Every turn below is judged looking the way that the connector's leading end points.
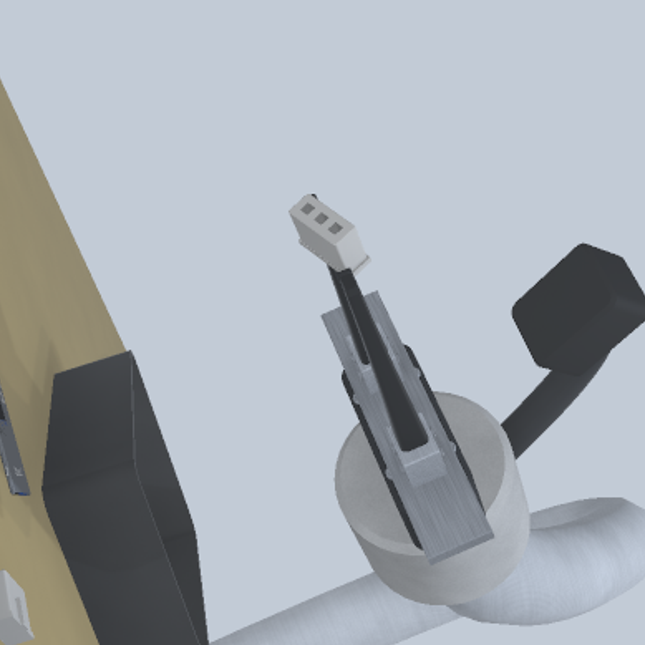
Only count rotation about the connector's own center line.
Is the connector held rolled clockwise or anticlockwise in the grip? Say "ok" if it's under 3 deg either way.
clockwise

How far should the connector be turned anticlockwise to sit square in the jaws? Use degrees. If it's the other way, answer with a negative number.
+23.6
